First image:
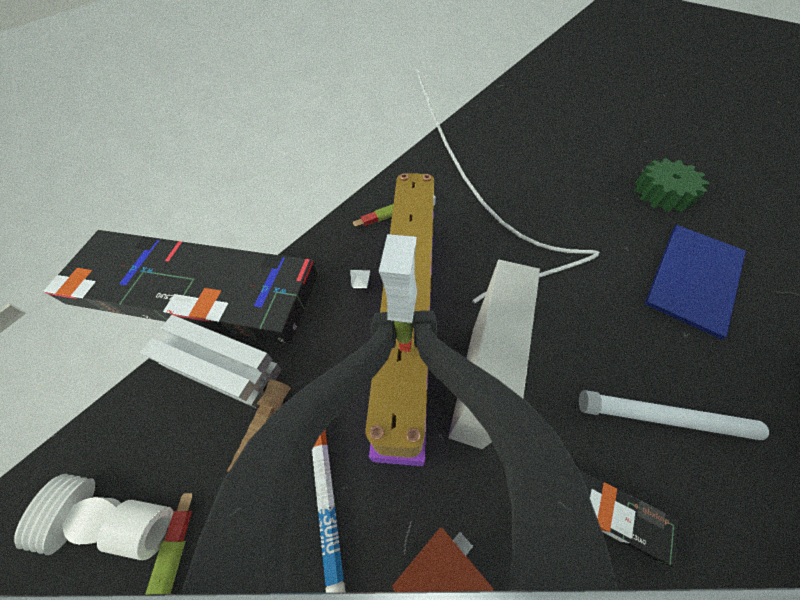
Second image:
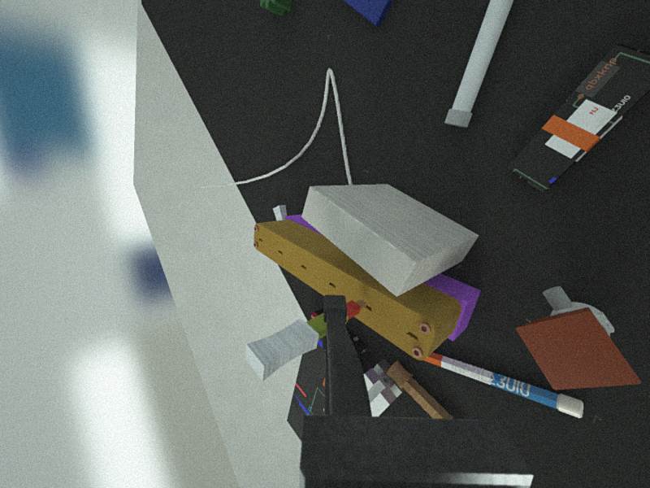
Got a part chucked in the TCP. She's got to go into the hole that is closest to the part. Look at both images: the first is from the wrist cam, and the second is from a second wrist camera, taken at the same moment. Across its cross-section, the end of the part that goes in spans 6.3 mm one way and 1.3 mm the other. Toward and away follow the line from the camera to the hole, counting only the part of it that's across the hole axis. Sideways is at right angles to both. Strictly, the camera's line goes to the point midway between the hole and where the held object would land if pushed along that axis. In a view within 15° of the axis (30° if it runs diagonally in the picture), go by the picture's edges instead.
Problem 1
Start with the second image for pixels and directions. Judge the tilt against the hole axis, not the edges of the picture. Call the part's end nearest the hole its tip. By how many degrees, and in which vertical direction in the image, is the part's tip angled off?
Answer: 2° up
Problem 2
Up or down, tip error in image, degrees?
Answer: Up 2°
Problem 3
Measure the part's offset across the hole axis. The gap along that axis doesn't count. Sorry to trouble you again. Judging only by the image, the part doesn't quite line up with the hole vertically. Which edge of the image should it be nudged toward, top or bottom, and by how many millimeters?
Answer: Bottom, 3.9 mm
